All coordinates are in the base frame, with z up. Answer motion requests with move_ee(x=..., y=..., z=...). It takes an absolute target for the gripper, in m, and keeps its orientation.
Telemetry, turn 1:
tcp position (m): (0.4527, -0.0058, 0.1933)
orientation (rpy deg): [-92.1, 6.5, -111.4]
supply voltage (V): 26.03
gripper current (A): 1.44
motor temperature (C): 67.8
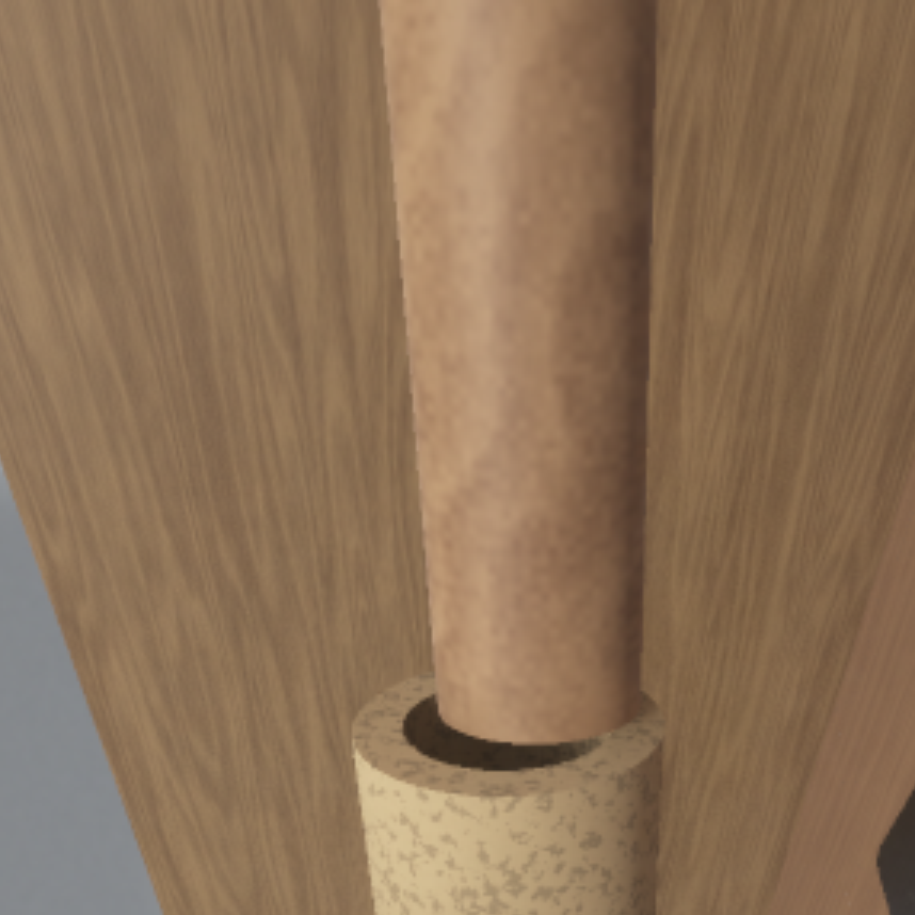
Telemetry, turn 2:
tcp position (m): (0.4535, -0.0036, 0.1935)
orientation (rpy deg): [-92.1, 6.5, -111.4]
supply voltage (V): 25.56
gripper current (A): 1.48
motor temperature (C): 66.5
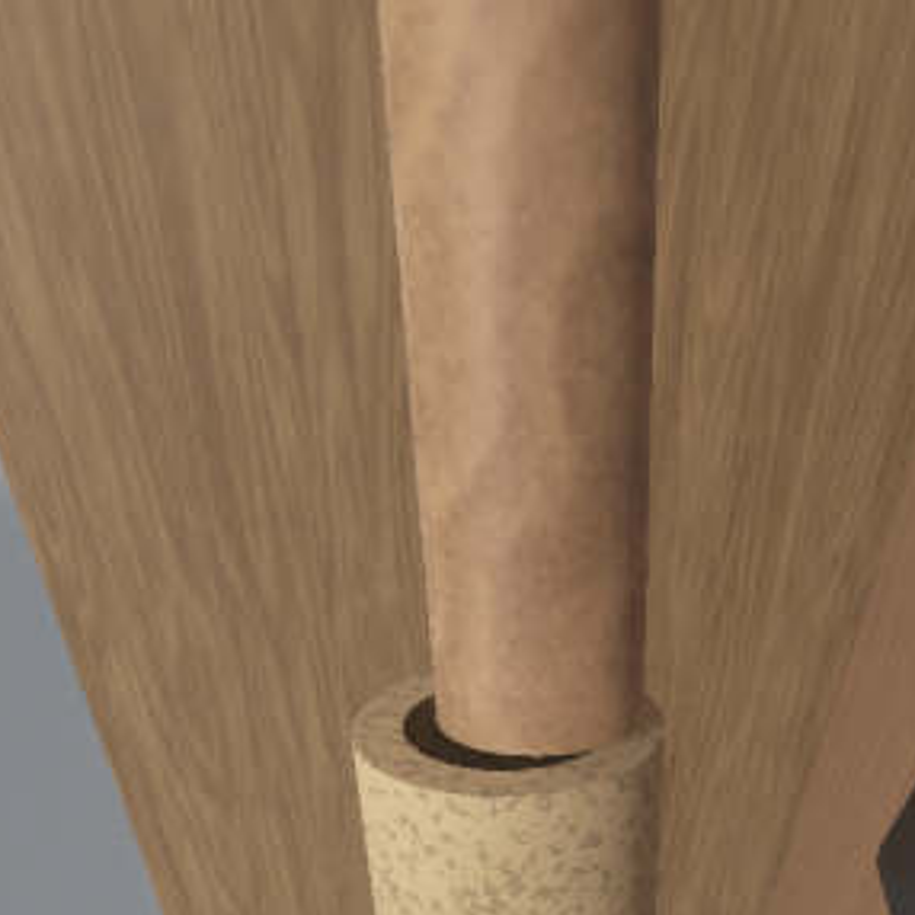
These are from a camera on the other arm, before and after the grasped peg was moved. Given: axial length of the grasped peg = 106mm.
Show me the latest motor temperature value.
66.5 C
